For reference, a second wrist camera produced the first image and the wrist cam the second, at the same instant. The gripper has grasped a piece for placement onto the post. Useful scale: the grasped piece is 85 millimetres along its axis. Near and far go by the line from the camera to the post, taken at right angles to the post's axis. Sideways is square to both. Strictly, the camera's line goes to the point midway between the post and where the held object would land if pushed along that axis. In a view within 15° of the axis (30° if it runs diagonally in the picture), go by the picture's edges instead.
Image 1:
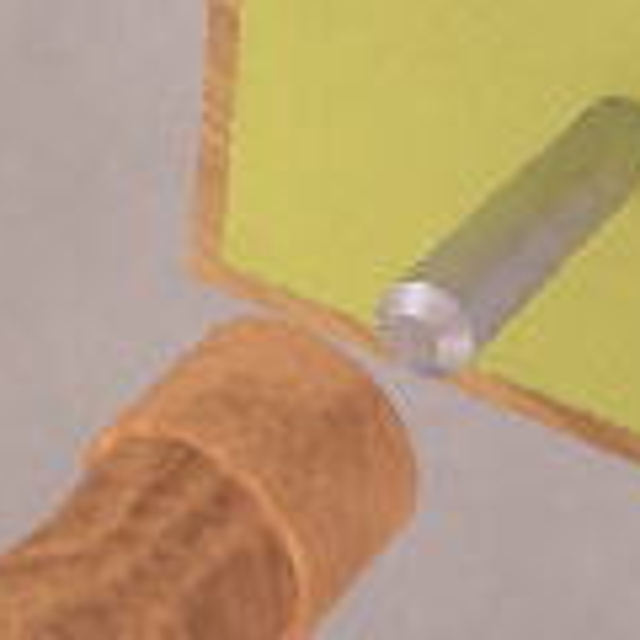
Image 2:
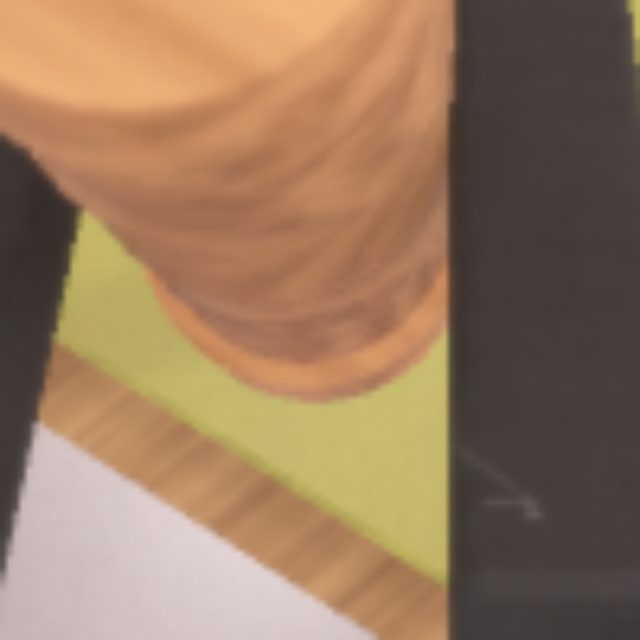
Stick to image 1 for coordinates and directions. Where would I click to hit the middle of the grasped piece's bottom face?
(304, 428)

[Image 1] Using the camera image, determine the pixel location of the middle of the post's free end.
(413, 340)

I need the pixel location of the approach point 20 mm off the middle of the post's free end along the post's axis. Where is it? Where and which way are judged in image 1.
(278, 471)

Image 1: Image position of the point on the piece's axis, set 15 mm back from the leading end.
(180, 555)

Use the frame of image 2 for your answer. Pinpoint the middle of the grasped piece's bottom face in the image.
(319, 237)

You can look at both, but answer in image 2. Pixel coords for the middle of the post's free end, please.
(313, 270)

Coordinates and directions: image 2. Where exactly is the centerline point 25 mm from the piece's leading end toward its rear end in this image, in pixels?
(292, 173)

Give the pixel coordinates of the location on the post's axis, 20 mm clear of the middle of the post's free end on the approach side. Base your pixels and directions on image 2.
(320, 267)

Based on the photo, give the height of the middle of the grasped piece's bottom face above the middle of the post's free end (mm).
14

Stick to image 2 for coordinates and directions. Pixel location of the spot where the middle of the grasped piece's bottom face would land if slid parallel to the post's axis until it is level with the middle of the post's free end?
(314, 242)

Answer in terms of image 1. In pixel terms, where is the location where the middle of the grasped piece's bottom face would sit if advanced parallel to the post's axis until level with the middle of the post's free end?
(393, 342)

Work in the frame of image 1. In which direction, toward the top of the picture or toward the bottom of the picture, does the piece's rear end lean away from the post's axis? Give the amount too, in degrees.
1 degree down

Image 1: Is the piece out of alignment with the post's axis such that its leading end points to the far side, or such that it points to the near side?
Near side

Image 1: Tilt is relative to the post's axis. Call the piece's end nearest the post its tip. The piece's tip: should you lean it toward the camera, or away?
away

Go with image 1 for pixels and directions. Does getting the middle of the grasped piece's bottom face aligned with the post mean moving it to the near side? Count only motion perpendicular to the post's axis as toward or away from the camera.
Yes

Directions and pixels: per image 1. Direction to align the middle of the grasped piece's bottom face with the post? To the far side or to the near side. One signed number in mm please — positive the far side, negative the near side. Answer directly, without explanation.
-1
